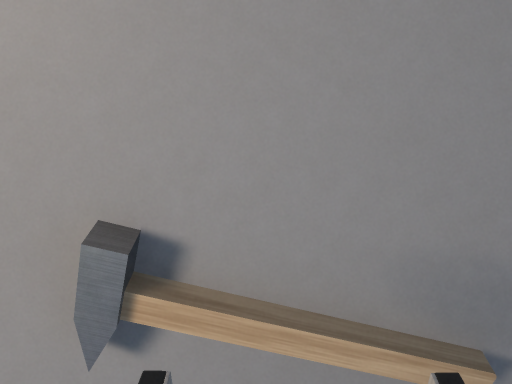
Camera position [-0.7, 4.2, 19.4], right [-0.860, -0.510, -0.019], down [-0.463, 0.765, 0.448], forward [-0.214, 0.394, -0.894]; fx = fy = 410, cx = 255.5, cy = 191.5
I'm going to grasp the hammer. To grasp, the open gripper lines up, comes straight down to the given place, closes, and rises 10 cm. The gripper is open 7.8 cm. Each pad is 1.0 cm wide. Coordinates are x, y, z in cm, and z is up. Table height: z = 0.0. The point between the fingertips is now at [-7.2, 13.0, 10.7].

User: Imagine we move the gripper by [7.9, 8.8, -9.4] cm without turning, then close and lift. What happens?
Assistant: It's held firmly, and lifts cleanly.
